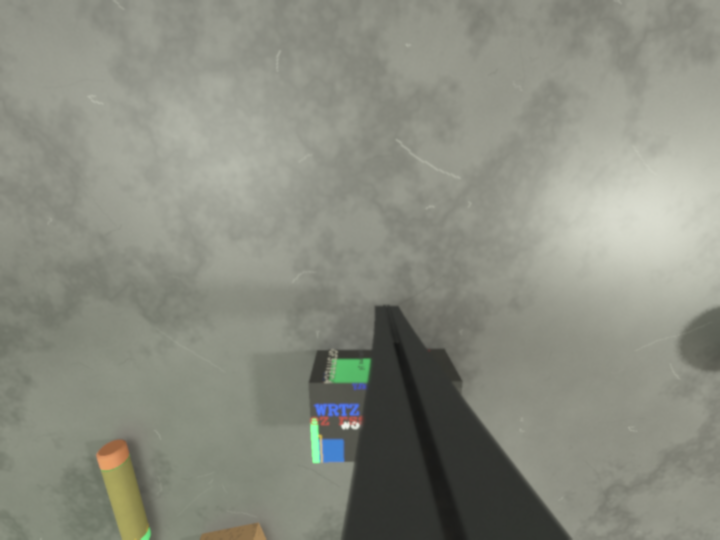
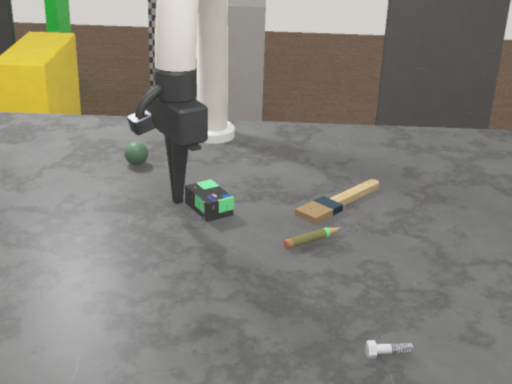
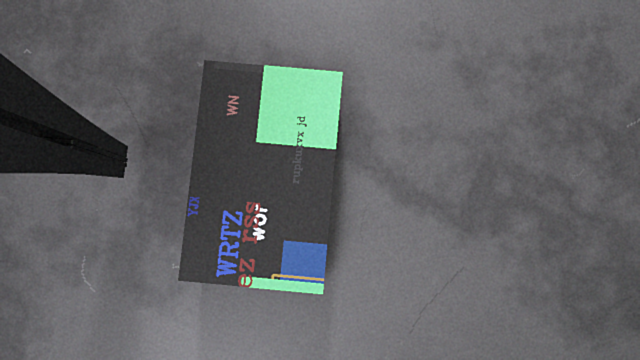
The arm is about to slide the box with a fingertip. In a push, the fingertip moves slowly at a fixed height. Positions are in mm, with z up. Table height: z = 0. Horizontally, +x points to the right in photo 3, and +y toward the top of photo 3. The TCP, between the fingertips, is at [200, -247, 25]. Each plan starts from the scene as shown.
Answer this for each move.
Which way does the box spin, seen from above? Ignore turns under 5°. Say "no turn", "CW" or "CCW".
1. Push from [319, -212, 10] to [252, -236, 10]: CCW
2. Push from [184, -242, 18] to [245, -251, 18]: no turn
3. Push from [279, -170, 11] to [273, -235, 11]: CW
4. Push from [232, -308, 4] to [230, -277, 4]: CW
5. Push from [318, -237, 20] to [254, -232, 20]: CCW
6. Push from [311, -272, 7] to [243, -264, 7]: CW
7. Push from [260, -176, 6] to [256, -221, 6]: no turn
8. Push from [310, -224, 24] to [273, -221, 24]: CCW
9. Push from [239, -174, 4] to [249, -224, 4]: no turn
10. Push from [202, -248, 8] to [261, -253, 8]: no turn
